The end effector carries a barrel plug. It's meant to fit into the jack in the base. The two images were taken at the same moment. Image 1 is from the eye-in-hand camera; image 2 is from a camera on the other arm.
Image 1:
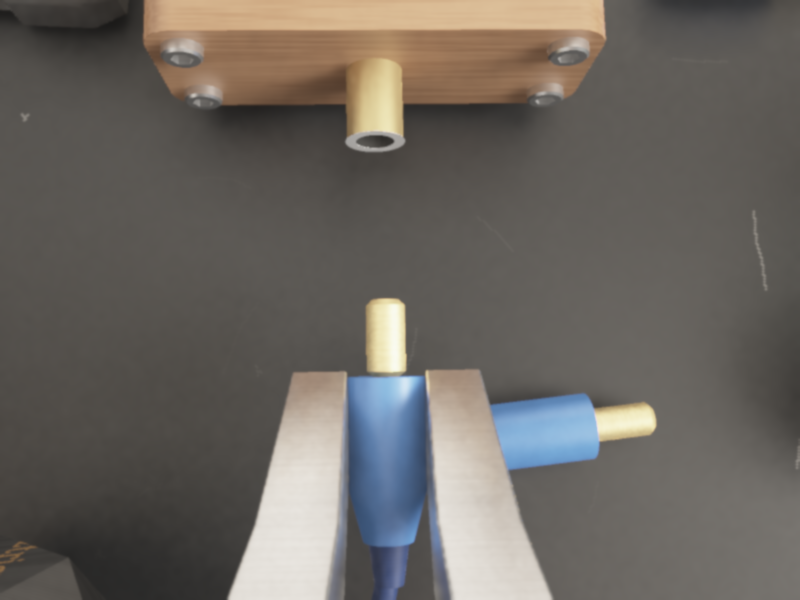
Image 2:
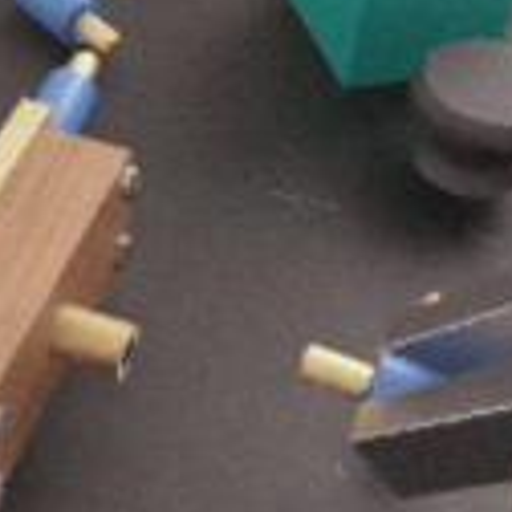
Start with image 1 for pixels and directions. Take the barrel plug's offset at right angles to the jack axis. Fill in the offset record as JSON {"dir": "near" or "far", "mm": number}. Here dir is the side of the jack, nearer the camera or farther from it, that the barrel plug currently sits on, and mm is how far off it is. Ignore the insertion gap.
{"dir": "near", "mm": 9.2}
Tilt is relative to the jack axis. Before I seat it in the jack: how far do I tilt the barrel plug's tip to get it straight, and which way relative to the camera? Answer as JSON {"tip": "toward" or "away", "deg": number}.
{"tip": "away", "deg": 4.9}
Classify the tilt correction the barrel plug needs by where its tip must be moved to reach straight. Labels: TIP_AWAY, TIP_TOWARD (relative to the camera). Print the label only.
TIP_AWAY
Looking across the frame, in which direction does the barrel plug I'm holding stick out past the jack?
To the right.
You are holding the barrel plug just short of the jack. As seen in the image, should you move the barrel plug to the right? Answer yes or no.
No
